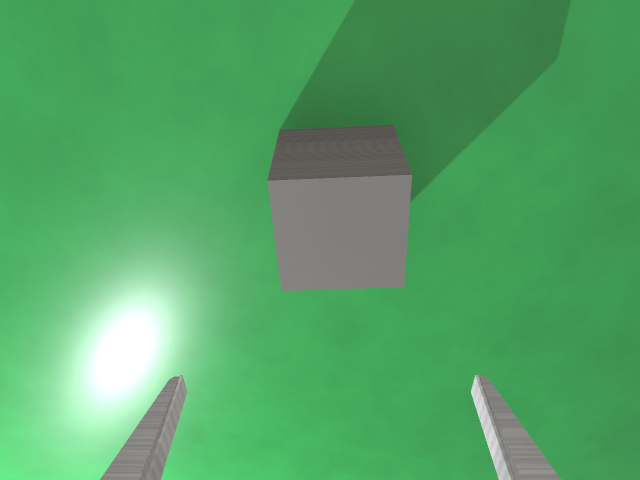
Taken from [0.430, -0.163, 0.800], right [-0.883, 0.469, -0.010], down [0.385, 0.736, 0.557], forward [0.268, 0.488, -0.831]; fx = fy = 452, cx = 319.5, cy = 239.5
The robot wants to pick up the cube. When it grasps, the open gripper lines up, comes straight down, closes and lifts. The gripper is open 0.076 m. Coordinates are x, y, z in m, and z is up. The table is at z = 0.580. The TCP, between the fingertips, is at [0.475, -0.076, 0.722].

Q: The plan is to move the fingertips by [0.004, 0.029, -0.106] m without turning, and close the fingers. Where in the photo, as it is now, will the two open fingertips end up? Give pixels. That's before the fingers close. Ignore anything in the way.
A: [270, 244] and [424, 243]

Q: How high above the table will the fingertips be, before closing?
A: 0.036 m

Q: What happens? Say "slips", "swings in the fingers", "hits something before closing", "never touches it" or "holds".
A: holds
